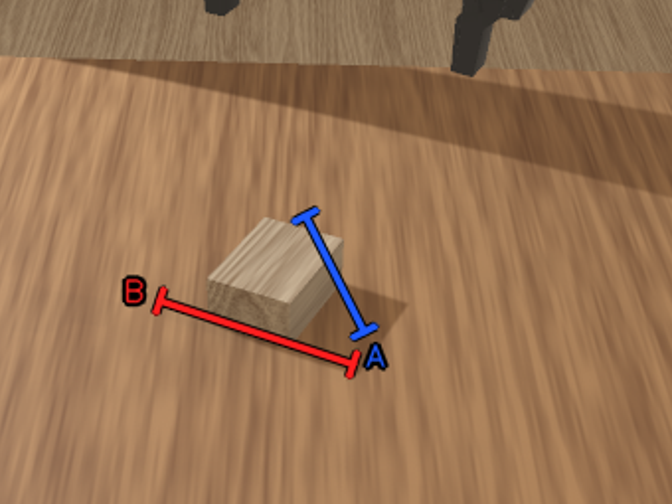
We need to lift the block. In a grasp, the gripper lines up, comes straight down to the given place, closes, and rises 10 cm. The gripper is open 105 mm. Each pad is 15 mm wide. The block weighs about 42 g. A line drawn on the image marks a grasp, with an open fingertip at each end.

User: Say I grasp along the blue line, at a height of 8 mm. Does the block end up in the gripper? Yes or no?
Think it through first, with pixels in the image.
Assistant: Open fingertips: [305, 215] and [364, 331]
Way in: clear.
The fingers overlap it by 18 mm from their tips.
They meet a corner or a slope.
That's too steep for friction to hold.
Answer: No
